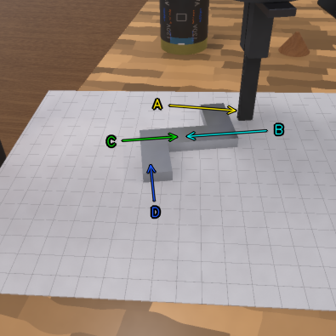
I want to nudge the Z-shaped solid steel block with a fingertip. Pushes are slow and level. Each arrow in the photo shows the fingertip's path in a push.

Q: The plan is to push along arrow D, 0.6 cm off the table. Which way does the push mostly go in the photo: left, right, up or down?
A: up

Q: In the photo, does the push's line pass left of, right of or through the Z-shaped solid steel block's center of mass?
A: Left of it

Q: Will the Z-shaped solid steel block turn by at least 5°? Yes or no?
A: Yes
